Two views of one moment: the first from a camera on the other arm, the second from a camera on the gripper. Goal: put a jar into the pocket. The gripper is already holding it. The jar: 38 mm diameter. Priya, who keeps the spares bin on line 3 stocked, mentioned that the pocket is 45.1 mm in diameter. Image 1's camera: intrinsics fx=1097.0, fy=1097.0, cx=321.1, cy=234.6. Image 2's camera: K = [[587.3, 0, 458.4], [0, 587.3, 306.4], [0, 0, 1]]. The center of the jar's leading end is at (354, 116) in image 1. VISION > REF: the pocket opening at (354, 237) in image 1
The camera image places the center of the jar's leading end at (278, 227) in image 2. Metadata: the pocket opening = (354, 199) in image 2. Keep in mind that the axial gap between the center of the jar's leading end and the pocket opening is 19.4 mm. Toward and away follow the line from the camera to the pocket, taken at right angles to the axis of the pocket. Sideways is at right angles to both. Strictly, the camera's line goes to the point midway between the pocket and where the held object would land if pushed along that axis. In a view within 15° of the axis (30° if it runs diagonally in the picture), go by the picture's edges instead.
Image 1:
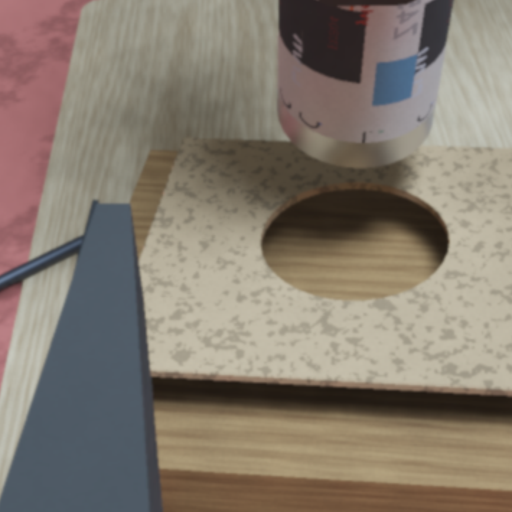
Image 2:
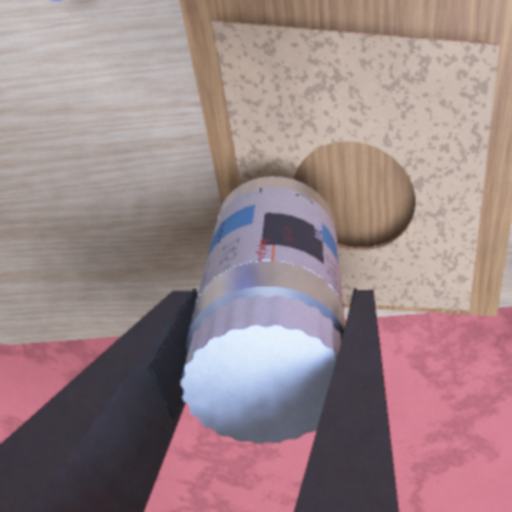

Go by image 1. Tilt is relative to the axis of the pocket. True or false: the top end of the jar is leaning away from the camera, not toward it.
False

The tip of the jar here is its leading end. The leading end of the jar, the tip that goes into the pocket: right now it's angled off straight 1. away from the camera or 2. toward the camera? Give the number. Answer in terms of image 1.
1

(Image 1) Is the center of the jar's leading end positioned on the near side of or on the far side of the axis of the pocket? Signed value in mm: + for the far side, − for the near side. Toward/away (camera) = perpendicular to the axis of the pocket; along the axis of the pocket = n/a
23.3

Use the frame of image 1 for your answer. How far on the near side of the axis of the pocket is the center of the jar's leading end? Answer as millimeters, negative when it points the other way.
-23.3

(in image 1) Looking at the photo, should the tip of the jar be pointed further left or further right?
It should be pointed further right.

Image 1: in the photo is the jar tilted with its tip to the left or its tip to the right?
left
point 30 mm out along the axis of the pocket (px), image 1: (353, 131)
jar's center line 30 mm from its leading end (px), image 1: (363, 19)
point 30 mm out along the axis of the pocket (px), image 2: (341, 245)
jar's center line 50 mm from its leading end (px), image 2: (272, 310)
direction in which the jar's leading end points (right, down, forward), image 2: [-0.21, -0.56, 0.80]
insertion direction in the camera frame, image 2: [0.00, -0.64, 0.77]
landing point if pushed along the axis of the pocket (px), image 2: (290, 198)
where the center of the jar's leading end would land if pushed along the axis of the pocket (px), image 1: (355, 180)
